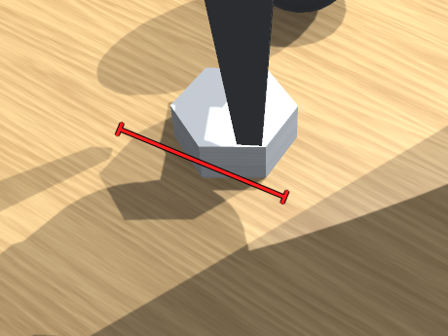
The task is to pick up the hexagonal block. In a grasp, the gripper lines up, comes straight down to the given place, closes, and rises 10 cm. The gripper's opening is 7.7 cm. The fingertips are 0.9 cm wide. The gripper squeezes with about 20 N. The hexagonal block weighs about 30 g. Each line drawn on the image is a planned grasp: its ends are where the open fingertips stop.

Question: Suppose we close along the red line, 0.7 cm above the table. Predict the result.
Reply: A finger catches its edge, and pushes it aside.
